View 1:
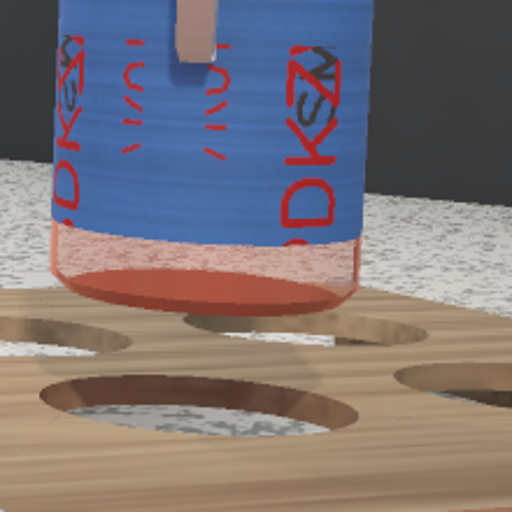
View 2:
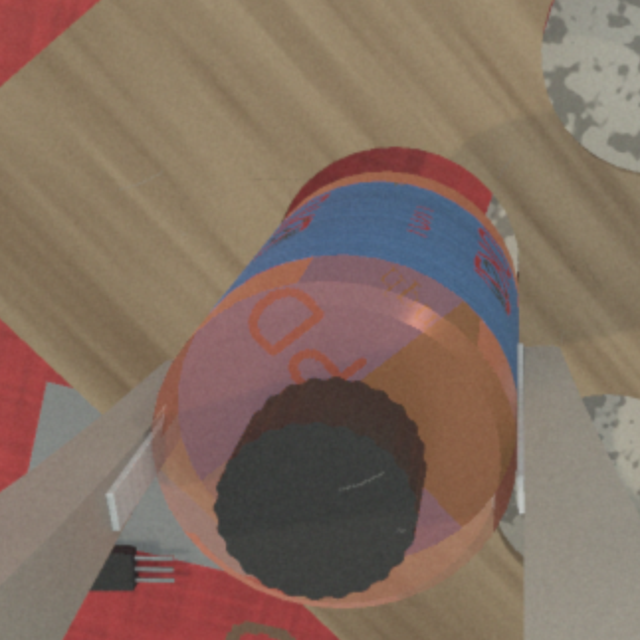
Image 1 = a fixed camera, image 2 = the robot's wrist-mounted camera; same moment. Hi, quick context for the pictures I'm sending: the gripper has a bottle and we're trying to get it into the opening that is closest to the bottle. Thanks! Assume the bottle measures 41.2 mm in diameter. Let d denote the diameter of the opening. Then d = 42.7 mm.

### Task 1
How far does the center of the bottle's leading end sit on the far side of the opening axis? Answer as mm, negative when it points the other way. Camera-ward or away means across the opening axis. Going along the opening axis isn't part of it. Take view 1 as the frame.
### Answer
0

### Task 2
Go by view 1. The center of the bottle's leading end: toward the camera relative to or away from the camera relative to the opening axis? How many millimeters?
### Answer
0 mm

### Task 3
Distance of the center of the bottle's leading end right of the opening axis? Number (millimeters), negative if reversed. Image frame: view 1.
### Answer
0

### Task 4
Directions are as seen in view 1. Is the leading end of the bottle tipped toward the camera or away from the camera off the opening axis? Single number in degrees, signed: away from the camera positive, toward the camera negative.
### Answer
2

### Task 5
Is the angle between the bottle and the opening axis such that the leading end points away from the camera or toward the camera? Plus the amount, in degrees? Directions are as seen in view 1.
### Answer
2 degrees away

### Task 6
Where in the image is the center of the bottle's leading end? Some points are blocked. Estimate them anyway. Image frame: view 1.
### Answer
[201, 290]

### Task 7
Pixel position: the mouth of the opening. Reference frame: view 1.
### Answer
[196, 403]

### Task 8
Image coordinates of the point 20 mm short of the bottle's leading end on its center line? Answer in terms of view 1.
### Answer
[207, 144]

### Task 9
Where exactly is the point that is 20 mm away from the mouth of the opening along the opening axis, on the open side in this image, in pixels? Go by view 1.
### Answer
[201, 256]

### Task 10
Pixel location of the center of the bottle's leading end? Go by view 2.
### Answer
[392, 293]

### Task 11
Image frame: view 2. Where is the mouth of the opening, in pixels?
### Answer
[398, 267]

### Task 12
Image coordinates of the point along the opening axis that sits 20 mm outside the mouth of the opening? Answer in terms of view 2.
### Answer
[390, 301]

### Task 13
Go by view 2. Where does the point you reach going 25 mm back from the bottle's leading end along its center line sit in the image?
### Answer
[374, 347]

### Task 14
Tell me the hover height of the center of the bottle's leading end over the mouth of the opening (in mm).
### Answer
15

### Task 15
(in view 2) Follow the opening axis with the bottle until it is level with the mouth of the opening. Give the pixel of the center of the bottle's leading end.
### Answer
[398, 267]

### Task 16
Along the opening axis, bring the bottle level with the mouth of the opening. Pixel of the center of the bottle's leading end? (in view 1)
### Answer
[197, 403]
